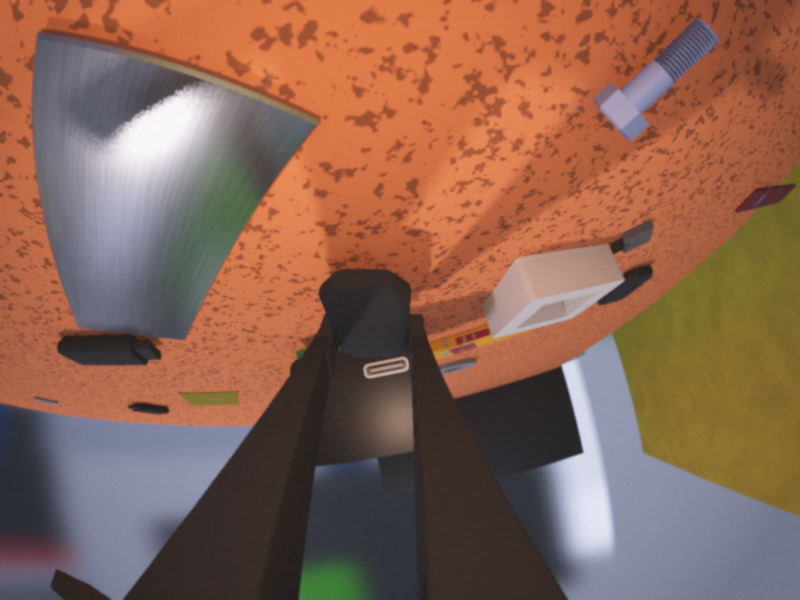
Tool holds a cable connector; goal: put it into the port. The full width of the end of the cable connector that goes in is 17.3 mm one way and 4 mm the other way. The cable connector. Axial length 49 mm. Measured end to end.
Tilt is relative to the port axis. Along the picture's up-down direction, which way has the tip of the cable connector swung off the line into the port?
Downward
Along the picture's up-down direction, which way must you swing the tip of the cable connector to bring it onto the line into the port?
Upward
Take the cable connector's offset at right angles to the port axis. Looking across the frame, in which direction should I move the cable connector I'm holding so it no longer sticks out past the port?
To the right.
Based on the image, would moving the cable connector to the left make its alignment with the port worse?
Yes
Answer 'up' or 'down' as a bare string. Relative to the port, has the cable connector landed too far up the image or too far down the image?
up
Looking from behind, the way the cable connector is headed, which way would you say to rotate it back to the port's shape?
Counterclockwise.
